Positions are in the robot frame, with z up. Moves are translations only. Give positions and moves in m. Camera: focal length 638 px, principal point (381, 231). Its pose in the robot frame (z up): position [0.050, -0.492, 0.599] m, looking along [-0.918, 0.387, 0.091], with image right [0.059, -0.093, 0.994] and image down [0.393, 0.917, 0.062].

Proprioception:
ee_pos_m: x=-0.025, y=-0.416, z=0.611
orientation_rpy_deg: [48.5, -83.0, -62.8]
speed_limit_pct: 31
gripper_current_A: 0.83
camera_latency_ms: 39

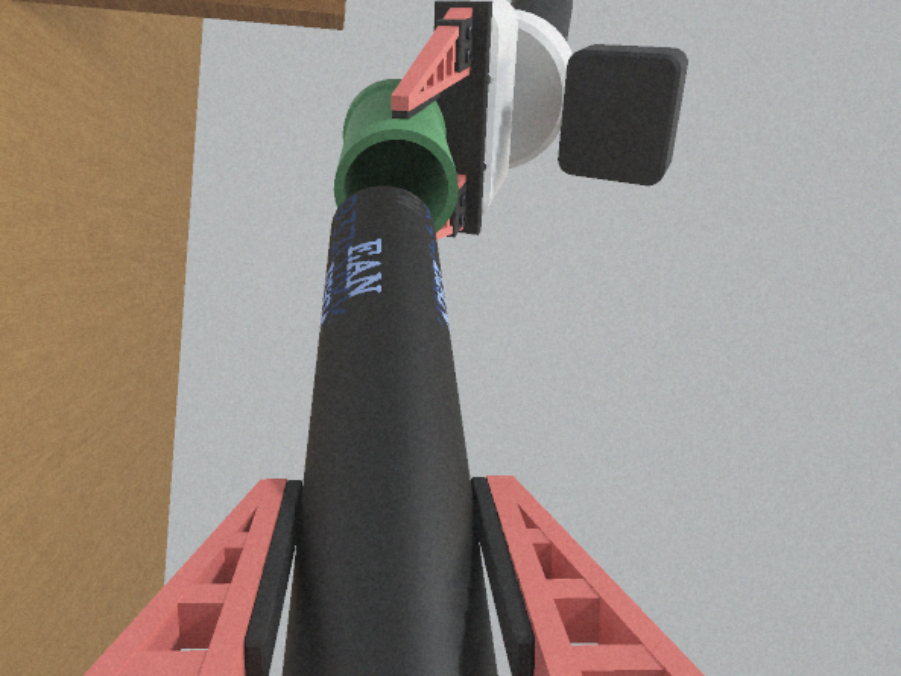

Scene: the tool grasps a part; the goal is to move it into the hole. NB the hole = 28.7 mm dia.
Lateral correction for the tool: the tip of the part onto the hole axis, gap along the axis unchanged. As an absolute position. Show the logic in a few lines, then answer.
Now at x=-0.025, y=-0.416, z=0.611
Move by x=0.000, y=-0.005, z=0.003
x: -0.025 + 0.000 = -0.025
y: -0.416 - 0.005 = -0.421
z: 0.611 + 0.003 = 0.614
Answer: x=-0.025, y=-0.421, z=0.614
